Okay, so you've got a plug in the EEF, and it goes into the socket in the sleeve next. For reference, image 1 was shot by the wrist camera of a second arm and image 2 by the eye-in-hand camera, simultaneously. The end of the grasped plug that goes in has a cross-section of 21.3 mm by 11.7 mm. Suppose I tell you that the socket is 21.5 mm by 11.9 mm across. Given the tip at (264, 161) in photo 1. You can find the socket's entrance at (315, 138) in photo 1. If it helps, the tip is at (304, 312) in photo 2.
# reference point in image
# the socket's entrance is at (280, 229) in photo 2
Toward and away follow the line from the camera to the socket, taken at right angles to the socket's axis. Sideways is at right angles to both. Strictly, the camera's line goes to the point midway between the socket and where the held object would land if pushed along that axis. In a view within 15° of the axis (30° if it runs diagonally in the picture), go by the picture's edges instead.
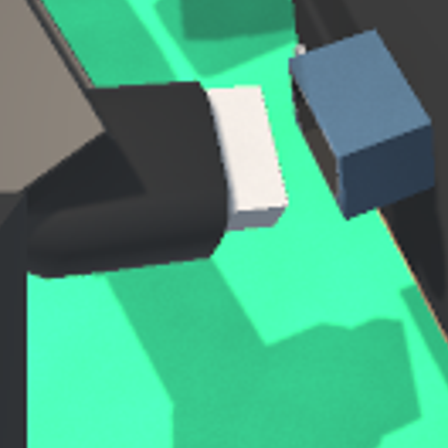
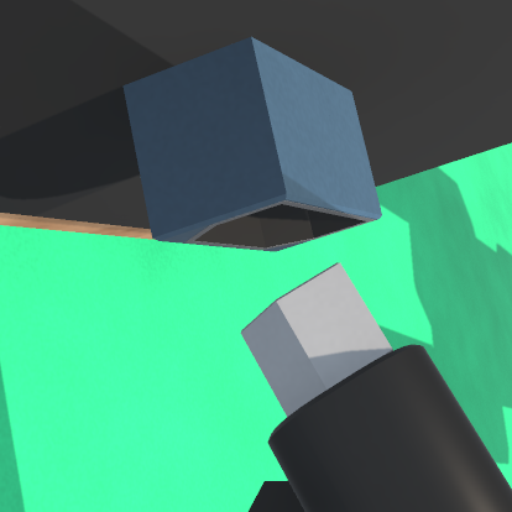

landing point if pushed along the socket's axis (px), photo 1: (317, 141)
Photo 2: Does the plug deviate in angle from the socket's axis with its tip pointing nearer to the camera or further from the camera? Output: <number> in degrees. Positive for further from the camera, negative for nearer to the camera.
9.3
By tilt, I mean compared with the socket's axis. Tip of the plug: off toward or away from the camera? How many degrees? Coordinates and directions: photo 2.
Away, 9.3°
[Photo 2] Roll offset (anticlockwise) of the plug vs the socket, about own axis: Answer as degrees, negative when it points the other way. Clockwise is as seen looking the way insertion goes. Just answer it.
-19.8
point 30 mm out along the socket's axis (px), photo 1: (139, 203)
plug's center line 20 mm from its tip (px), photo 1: (145, 173)
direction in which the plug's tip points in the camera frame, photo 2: [-0.54, -0.80, 0.28]
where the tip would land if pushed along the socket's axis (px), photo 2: (285, 229)
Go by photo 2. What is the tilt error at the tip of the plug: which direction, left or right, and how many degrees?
Left, 16.7°
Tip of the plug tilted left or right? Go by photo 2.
Left
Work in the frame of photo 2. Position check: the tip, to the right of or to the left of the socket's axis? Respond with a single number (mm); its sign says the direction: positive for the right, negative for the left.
0.6
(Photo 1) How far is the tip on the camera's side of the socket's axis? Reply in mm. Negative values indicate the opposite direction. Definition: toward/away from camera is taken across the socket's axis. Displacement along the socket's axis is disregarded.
0.8
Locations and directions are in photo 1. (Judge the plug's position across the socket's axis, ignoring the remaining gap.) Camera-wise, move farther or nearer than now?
Farther
